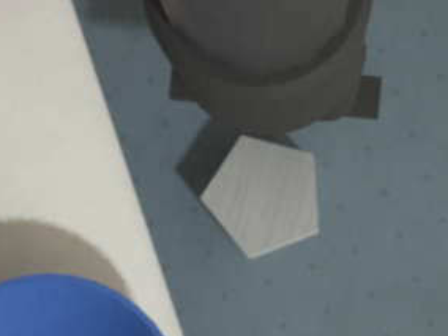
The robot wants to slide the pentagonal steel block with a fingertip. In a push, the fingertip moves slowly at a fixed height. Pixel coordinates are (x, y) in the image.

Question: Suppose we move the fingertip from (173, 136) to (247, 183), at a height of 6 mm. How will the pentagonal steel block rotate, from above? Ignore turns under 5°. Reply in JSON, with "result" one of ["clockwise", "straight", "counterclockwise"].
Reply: {"result": "straight"}
